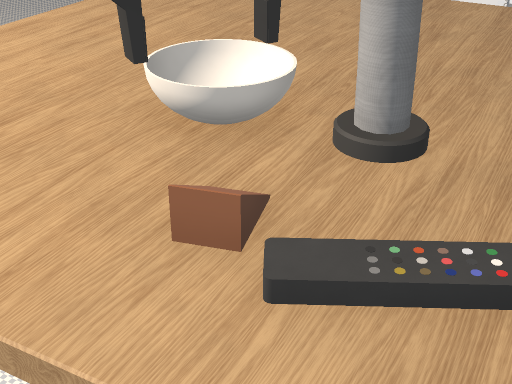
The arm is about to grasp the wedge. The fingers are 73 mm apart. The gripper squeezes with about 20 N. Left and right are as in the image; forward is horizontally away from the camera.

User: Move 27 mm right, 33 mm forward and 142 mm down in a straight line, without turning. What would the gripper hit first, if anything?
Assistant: Nothing
